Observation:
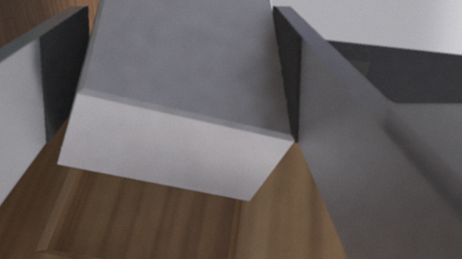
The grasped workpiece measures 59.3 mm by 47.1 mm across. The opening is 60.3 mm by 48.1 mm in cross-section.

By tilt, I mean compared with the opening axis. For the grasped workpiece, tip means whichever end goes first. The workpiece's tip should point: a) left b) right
b

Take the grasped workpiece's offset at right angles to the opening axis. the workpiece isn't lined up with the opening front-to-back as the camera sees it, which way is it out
back, away from the camera

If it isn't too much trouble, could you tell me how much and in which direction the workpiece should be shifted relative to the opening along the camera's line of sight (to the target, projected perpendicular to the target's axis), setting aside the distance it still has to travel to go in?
6.0 mm toward the camera

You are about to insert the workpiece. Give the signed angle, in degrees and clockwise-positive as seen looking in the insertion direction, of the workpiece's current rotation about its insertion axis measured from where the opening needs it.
-9°

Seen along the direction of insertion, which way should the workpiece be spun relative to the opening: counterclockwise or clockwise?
It should be spun clockwise.

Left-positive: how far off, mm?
-2.9 mm

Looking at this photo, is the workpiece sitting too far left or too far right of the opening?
It's sitting too far right.

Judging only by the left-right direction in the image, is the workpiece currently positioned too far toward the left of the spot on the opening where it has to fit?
No
